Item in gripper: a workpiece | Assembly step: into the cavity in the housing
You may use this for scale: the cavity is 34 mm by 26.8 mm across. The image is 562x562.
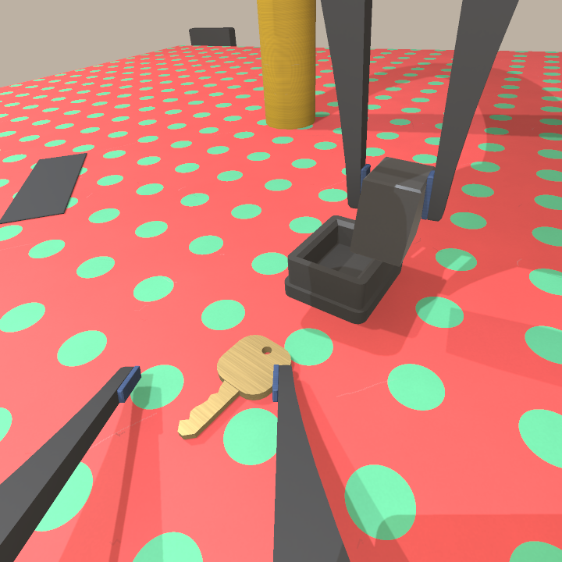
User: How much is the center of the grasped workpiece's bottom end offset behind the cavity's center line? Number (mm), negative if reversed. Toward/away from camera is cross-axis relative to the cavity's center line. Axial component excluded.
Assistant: -17
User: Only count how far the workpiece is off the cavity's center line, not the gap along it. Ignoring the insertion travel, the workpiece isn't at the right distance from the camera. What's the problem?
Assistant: It's too close to the camera.
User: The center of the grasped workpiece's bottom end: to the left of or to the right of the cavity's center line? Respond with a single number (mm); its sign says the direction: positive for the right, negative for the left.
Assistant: 15
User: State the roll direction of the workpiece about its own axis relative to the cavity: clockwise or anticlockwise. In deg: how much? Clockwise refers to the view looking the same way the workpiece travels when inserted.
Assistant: 7° anticlockwise
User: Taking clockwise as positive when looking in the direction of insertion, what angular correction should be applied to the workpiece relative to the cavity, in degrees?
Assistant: 7°
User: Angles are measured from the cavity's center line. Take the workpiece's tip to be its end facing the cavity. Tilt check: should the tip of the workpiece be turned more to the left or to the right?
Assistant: right
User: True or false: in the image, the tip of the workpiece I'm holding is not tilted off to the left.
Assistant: False
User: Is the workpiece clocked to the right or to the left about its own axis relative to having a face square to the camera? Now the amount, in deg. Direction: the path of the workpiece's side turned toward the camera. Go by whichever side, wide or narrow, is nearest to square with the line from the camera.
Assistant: 9° left
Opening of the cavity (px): (346, 245)
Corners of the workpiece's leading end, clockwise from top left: (371, 225), (413, 236), (398, 266), (351, 252)
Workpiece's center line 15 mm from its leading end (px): (392, 209)
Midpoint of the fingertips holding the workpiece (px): (393, 211)
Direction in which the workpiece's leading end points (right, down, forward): [-0.05, 0.80, 0.60]
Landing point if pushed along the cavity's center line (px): (379, 271)
